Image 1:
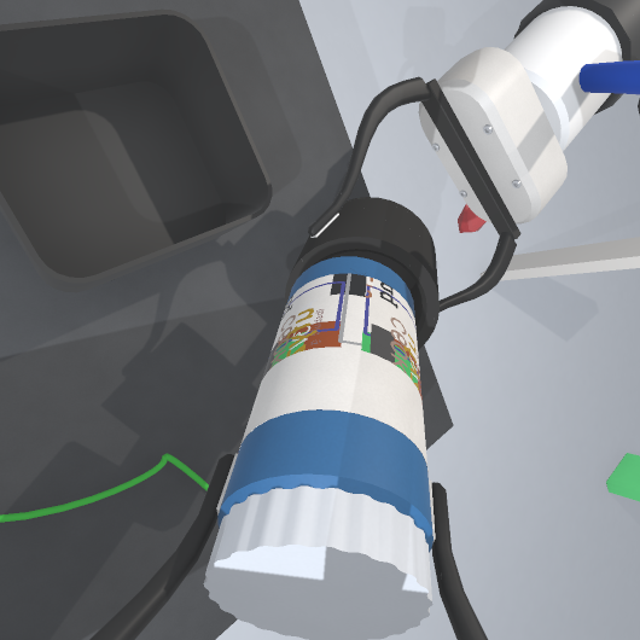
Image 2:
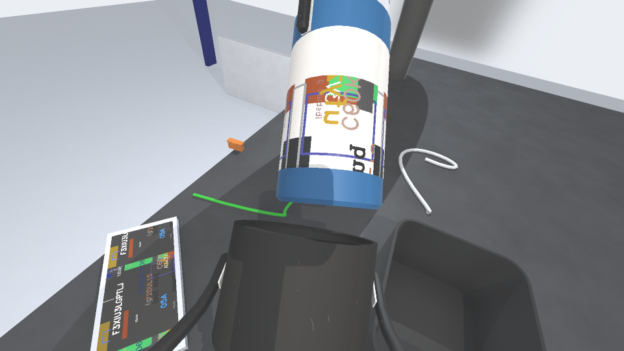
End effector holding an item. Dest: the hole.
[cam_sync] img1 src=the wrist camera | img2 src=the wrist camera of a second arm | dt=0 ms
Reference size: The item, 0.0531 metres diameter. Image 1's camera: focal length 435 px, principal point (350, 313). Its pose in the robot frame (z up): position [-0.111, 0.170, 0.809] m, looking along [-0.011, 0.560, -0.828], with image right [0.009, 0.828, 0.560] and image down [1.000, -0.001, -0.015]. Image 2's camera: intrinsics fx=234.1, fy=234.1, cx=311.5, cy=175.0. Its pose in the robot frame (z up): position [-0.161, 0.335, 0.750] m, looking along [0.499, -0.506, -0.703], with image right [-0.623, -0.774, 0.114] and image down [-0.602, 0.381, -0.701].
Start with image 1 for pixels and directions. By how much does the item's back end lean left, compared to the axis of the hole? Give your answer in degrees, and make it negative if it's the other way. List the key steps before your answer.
Leading end at (351, 309)
50 mm back along its center line: (340, 396)
If it were straight, that would be at (332, 392)
The difference has a component of 9.4 px right
At about 3.01 px/mm, that's 9.4 / 3.01 = 3.1 mm
Its back end leans asin(3.1 / 50) = 4° that way, so its leading end points left
=> -4
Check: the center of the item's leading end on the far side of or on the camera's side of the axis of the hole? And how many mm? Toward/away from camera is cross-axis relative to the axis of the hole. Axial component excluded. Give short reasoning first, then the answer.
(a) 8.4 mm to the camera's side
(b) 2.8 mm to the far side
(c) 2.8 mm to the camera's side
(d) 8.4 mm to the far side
Image 1: leading end at (351, 309), hole at (360, 308)
Image 2: leading end at (327, 205), hole at (306, 230)
Let g be the gap along the axis, d the offset away from image 1's camera, and s the offset to the right in image 1
s ≈ -4.1 mm
In image 1 it looks 1.1 mm out along the axis: 0.56 g + 0.83 d + 0.02 s = 1.1
In image 2 it looks 14.3 mm out along the axis: 1.0 g + 0.06 d - 0.06 s = 14.3
Solving: g = 14.6 mm, d = -8.4 mm
=> a
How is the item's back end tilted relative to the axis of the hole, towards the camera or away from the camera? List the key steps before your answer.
If it were straight, the item would be seen about 34° from end-on
It's seen about 36° from end-on
Its back end leans 36 - 34 = 2° away from the camera, so its leading end points towards the camera
=> Away
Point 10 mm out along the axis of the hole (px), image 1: (358, 320)
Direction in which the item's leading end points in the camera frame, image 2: [-0.09, 0.99, -0.12]
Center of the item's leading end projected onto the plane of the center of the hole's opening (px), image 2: (323, 234)
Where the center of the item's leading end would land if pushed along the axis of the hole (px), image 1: (355, 291)
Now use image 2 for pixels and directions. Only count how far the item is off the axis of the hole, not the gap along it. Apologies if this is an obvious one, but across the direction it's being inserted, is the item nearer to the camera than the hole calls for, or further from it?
nearer
